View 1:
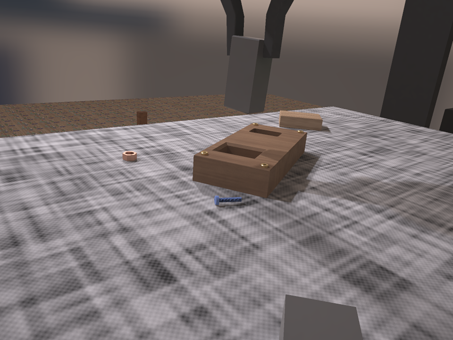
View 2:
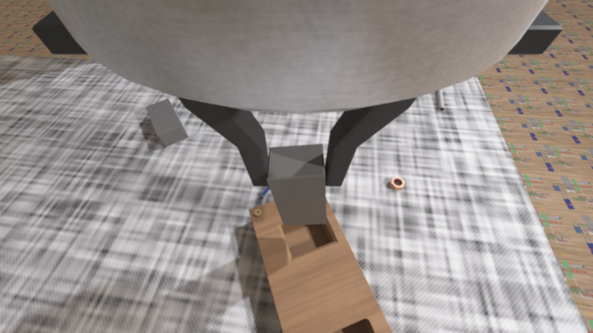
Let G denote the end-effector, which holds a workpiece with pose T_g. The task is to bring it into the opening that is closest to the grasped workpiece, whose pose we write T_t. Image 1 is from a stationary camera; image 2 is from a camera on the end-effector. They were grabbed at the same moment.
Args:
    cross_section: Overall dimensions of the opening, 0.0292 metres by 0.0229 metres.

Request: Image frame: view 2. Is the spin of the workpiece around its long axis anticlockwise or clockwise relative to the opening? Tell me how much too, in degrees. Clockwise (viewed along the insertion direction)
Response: 20 deg clockwise
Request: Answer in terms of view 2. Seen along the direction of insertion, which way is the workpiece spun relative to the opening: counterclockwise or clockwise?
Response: It's spun clockwise.
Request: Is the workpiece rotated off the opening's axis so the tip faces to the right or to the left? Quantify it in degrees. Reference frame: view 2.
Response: 3 deg right
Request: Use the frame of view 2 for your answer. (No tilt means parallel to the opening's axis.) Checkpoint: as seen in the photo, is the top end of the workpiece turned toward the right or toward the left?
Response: left
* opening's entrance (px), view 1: [239, 149]
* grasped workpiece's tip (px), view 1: [243, 109]
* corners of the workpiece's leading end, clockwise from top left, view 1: [225, 106], [239, 104], [262, 112], [248, 114]
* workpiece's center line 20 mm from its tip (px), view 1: [247, 80]
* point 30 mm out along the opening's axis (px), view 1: [243, 109]
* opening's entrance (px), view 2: [306, 232]
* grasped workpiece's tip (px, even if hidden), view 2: [304, 211]
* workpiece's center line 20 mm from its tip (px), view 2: [301, 193]
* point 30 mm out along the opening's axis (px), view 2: [306, 212]
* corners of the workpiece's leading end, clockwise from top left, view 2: [286, 199], [323, 198], [325, 223], [285, 224]
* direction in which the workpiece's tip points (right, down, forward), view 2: [0.10, 0.58, 0.81]
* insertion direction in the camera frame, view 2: [0.04, 0.58, 0.81]
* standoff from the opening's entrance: 30.6 mm
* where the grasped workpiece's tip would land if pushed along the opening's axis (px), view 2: [305, 231]
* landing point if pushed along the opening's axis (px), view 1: [239, 150]
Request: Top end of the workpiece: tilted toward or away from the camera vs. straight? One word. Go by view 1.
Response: toward
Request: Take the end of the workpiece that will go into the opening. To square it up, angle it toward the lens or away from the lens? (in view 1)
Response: Toward the lens
